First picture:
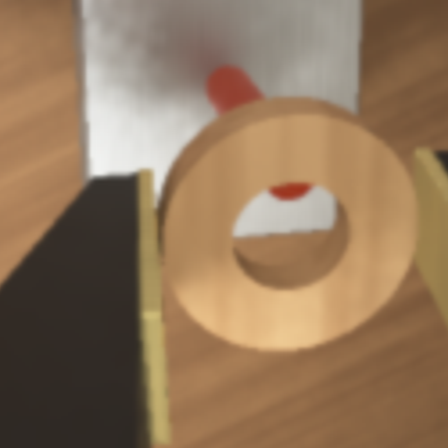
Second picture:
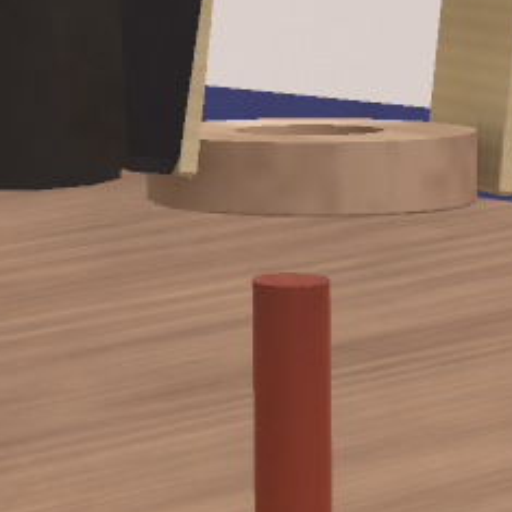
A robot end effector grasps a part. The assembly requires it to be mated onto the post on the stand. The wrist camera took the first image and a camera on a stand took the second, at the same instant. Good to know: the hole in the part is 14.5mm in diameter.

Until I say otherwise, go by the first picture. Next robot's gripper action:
Tilt the part's back end 3.1° up in the image, pivoting on its leading end. Move the part 3.1 mm right and 2.7 mm up in the image. Then push it straight on.
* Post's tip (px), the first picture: (290, 174)
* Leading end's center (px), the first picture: (279, 214)
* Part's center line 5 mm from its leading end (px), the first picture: (287, 230)
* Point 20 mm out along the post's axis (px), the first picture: (331, 230)
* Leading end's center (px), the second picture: (309, 200)
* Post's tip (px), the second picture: (291, 279)
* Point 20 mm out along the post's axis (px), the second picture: (289, 76)
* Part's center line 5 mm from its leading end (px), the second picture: (309, 150)
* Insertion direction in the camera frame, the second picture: [0.03, 0.99, 0.10]
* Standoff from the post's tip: 7.3 mm
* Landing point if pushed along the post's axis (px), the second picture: (310, 273)
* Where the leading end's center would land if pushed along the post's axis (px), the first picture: (266, 194)
